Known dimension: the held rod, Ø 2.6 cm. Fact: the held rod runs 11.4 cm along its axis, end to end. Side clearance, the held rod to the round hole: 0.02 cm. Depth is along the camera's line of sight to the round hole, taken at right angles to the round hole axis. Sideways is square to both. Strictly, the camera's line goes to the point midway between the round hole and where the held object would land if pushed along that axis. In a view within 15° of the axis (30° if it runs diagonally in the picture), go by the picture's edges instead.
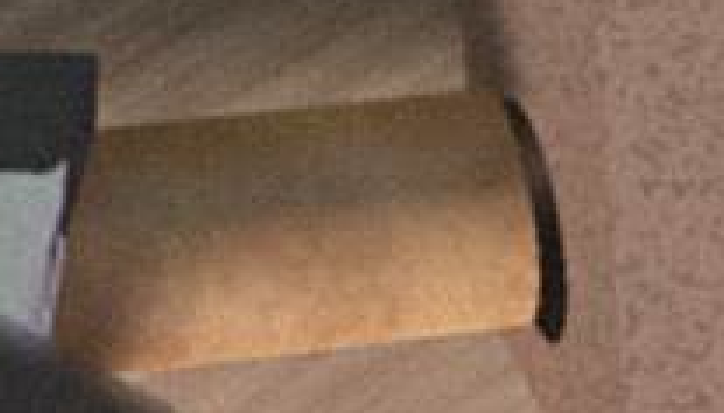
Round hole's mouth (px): (528, 217)
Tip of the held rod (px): (502, 201)
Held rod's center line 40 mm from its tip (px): (167, 239)
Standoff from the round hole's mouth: 1.9 mm
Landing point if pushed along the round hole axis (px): (518, 199)
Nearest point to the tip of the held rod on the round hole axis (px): (512, 219)
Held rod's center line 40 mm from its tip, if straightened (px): (167, 239)
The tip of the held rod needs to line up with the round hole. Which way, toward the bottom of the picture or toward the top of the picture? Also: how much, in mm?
Down, 2.0 mm
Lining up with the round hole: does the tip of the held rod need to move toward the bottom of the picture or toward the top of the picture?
Down
